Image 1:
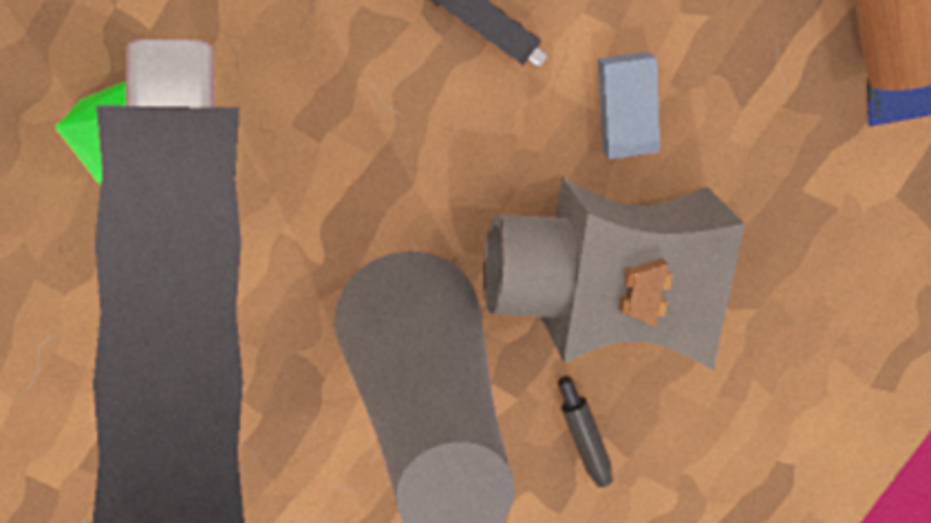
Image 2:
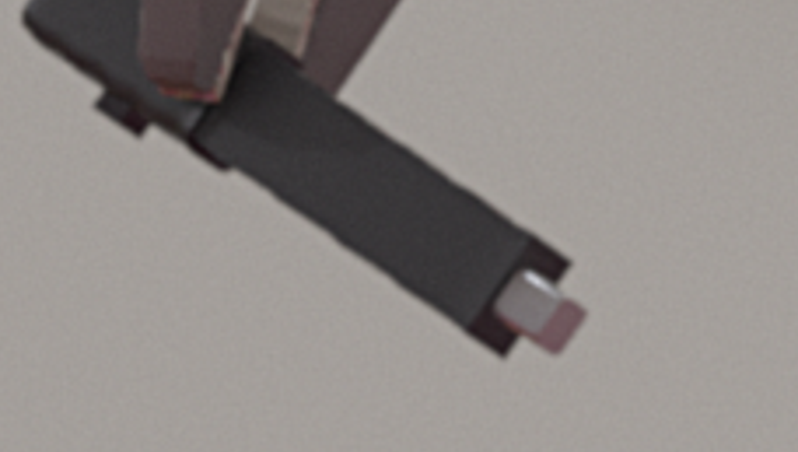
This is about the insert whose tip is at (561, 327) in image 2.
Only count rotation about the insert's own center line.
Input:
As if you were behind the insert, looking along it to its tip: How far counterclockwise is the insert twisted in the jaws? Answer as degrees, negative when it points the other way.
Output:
-5
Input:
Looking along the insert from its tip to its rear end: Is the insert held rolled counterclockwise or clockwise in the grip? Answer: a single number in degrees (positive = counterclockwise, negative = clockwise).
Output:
5
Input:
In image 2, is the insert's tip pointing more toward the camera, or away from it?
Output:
Toward
